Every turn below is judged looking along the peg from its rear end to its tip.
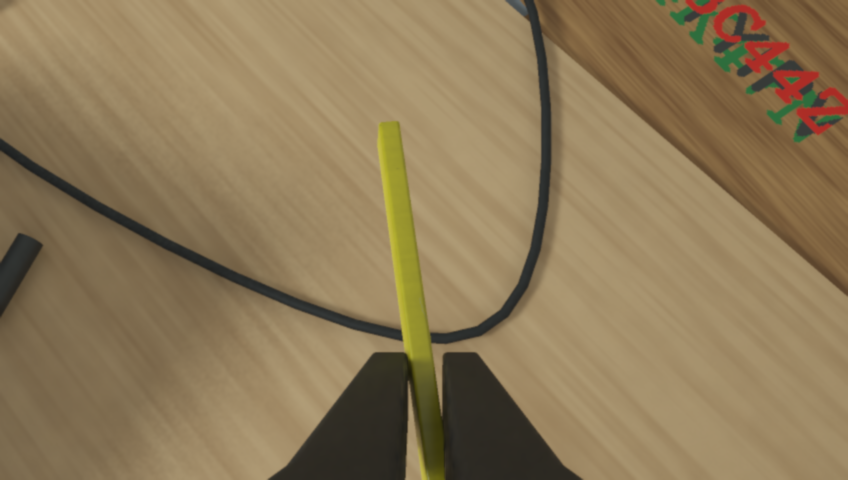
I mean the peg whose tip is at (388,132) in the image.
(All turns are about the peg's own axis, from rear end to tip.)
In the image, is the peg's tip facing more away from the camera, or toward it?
Away
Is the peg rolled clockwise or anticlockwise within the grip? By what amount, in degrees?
Clockwise, 5°
